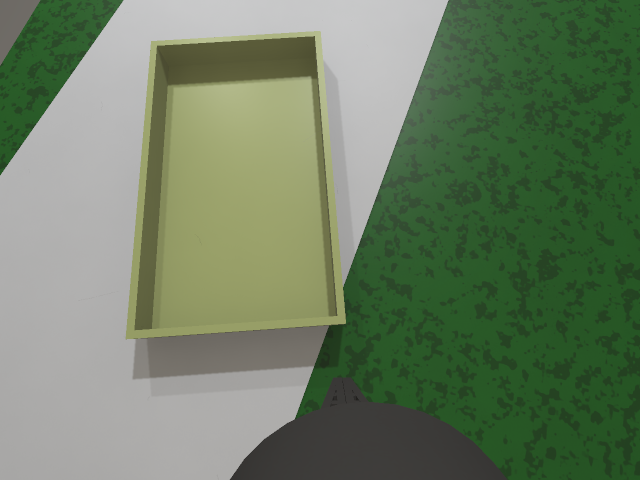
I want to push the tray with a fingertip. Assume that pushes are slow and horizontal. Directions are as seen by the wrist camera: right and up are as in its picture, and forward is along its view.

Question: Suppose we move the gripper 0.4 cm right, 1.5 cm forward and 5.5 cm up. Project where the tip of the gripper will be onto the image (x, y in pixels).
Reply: [347, 271]

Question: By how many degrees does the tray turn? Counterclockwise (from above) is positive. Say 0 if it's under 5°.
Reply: 9

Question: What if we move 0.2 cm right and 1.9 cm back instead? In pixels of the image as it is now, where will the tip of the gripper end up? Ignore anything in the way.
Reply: [349, 402]

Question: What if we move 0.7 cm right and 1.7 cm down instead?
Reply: [356, 418]

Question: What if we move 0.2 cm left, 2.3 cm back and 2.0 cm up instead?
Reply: [341, 361]
